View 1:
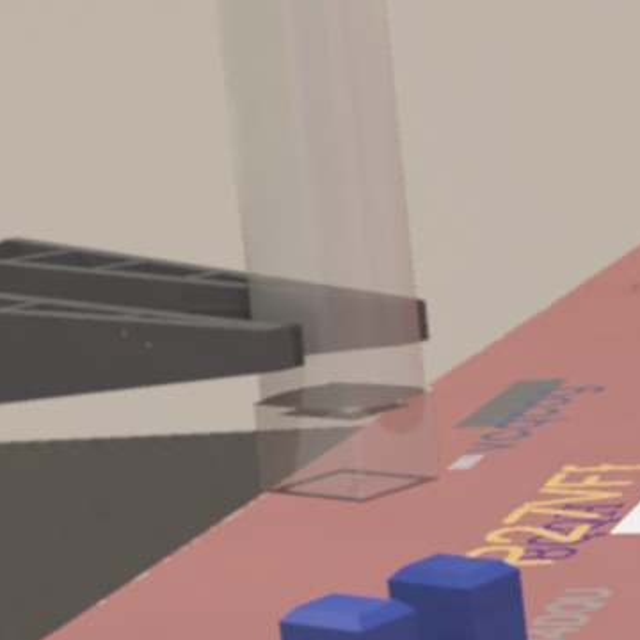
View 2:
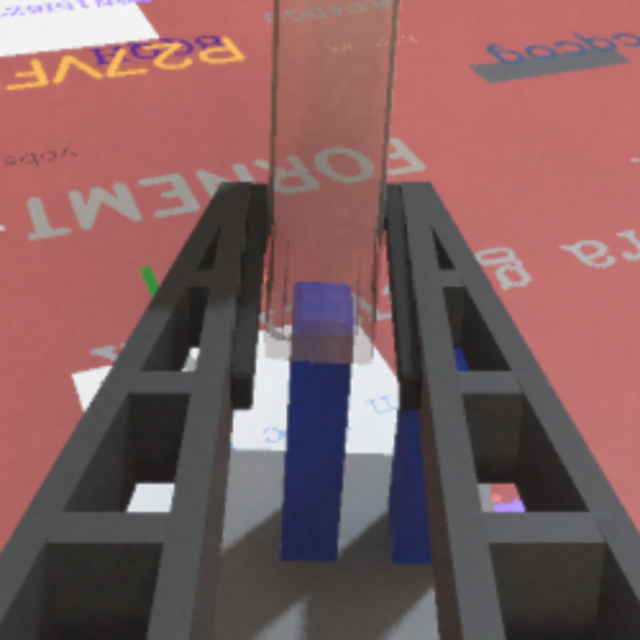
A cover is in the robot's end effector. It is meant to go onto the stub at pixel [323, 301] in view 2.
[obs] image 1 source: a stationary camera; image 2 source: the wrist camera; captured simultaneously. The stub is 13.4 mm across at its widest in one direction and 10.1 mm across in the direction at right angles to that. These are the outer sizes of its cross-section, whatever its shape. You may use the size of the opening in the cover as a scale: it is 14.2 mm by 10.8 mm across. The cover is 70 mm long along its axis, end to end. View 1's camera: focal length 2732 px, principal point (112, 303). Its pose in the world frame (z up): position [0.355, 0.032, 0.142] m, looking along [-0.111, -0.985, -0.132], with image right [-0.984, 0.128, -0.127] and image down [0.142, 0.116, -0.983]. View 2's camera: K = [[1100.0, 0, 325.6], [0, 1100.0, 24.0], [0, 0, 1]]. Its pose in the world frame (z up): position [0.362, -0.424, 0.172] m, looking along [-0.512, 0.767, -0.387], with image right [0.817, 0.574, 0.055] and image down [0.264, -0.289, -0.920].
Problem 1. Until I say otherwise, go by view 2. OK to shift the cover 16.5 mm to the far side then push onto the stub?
Not yet. Turn the cover 2° counterclockwise, as seen from its top. Then make that move, and slide it straight on.

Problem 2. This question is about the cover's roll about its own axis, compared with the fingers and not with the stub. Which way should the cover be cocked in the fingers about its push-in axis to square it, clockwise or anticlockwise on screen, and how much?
anticlockwise, 2°

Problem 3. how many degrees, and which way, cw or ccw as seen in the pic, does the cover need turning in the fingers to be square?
2° ccw
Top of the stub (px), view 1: (451, 562)
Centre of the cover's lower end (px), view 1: (352, 484)
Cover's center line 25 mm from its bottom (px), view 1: (331, 295)
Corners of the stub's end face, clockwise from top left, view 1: (402, 566), (438, 552), (502, 559), (466, 573)
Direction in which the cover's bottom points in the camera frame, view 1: [0.12, 0.99, 0.13]
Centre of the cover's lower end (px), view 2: (320, 321)
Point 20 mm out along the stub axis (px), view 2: (330, 197)
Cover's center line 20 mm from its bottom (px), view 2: (326, 206)
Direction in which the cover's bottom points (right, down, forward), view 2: [-0.04, 0.92, 0.39]
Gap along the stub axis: 8.8 mm
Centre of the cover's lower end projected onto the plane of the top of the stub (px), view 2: (317, 368)
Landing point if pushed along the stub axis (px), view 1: (360, 550)
